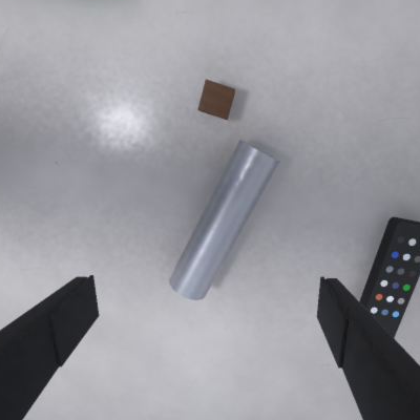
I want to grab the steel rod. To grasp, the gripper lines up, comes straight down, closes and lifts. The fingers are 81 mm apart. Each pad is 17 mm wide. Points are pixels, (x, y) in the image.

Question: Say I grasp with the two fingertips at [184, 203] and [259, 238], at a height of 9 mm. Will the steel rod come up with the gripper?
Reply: Yes
